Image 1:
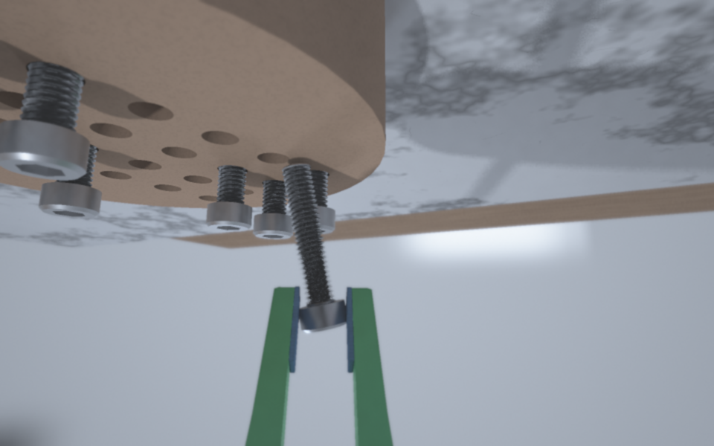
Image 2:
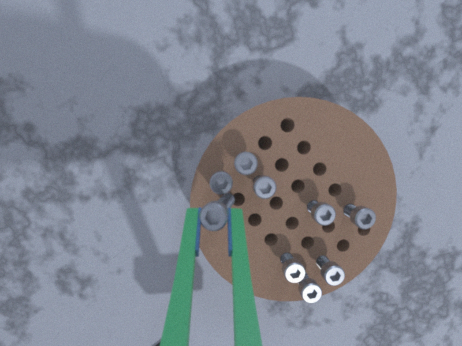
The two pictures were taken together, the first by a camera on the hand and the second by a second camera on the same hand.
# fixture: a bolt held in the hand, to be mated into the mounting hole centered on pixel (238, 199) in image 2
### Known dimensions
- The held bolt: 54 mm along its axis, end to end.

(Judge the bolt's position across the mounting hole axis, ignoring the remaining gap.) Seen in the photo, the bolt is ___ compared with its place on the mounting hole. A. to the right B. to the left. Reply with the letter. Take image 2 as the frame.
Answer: B

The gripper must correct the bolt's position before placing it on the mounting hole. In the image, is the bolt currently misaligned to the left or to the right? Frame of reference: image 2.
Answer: To the left

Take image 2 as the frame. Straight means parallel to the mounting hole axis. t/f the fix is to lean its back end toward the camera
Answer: false

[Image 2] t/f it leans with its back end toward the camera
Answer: true

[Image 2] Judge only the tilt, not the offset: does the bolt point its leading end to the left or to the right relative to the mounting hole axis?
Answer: Right

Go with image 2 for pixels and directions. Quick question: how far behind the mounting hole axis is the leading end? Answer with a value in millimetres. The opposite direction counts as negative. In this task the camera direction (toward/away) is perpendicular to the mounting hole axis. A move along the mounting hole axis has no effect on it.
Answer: -2.6

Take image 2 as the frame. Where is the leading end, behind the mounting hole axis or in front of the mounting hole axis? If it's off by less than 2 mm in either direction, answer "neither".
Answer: In front
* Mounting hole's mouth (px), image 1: (273, 158)
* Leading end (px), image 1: (295, 167)
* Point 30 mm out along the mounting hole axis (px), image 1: (269, 247)
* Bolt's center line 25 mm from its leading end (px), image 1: (309, 240)
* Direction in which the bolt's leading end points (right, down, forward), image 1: [-0.19, -0.98, 0.11]
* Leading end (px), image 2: (228, 199)
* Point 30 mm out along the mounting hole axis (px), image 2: (242, 211)
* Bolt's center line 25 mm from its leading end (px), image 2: (222, 206)
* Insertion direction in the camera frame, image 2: [-0.07, -0.14, 0.99]
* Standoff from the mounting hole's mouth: 2.6 mm
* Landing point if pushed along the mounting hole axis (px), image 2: (228, 198)
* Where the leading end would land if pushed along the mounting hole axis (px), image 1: (296, 159)

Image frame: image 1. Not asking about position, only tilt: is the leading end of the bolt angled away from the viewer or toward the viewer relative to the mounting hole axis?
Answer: Toward

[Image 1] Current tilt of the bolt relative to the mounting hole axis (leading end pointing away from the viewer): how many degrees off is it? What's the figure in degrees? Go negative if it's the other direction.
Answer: -3
